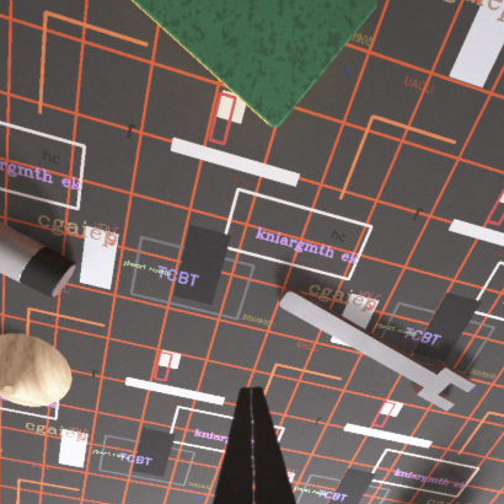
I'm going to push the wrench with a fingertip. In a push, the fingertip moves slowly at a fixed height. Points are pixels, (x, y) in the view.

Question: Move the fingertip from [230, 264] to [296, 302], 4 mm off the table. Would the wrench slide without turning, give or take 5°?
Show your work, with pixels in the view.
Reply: In the view, it goes mostly right.
The center of mass is at [384, 352].
The push's line passes through the center of mass.
Pushing right, through the center of mass, slides it with almost no turn.
Answer: Yes.
